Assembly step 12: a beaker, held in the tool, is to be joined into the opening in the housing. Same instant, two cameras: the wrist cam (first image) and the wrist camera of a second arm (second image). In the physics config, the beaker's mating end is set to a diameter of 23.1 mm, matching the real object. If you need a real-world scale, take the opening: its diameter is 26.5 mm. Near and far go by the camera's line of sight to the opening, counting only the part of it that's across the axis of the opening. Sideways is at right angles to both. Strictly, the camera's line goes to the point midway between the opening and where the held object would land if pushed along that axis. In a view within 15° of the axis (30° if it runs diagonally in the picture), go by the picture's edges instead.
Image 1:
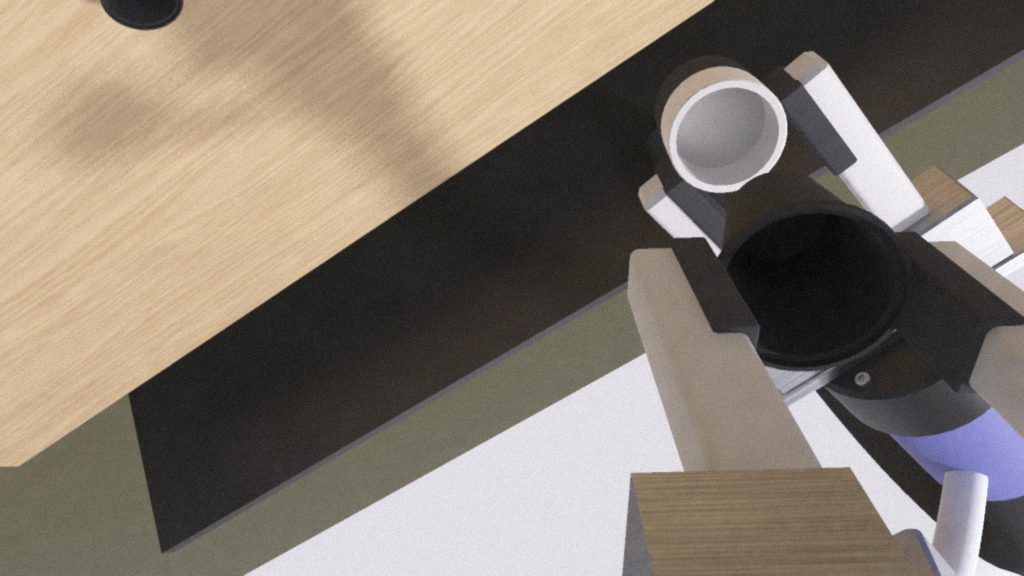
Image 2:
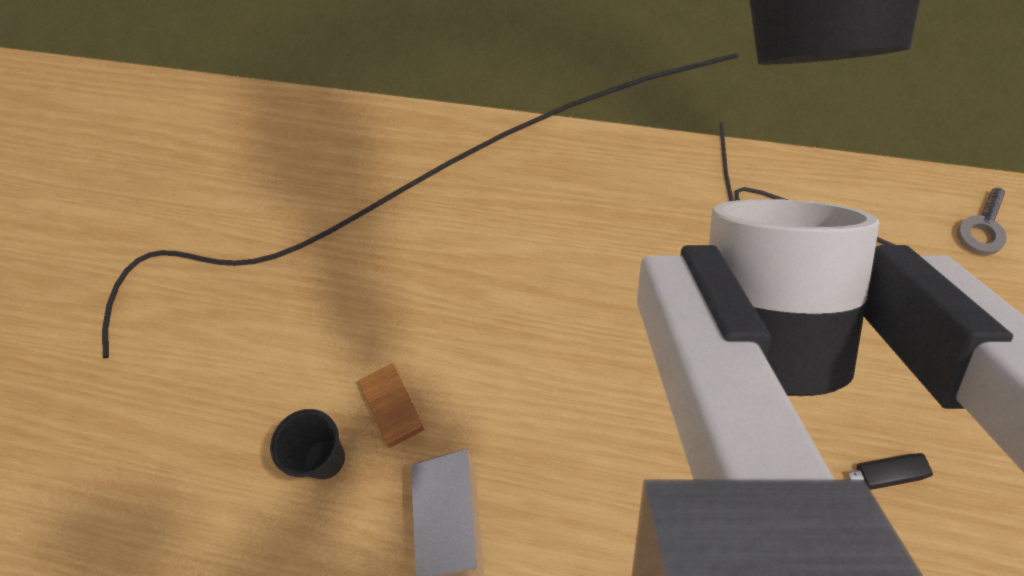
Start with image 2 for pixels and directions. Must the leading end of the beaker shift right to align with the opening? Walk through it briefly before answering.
Tip at (830, 56), opening at (792, 212)
Gap along the axis ≈ 29.0 mm
Pushed straight in, it lands at (808, 225)
Its miss has a component of 17.4 px right
Scale that way ≈ 5.71 px/mm
Offset = 17.4 / 5.71 = 3.0 mm
So: no
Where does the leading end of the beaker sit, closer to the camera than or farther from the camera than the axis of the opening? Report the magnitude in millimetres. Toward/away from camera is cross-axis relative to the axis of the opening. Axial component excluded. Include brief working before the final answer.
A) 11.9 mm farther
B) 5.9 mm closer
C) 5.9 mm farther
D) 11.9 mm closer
Image 2: tip at (830, 56), opening at (792, 212)
Image 1: tip at (777, 217), opening at (727, 138)
Let g be the gap along the axis, d the offset away from image 2's camera, and s the offset to the right in image 2
s ≈ 3.1 mm
In image 2 it looks 26.3 mm out along the axis: 0.98 g + 0.18 d = 26.3
In image 1 it looks 21.9 mm out along the axis: 0.36 g - 0.89 d + 0.29 s = 21.9
Solving: g = 29.0 mm, d = -11.9 mm
So: D
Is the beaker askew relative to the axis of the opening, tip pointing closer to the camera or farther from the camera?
closer
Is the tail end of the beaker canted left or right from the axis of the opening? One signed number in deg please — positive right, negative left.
-6
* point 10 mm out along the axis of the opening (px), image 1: (735, 150)
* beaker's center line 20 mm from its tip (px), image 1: (792, 254)
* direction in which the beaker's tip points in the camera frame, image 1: [0.17, -0.48, 0.86]
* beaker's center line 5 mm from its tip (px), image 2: (831, 25)
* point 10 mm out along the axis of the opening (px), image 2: (798, 161)
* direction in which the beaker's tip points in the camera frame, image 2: [0.07, 0.97, 0.23]
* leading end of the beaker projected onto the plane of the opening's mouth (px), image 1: (748, 175)
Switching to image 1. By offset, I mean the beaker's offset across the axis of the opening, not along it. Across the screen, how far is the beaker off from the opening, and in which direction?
7.2 mm to the right
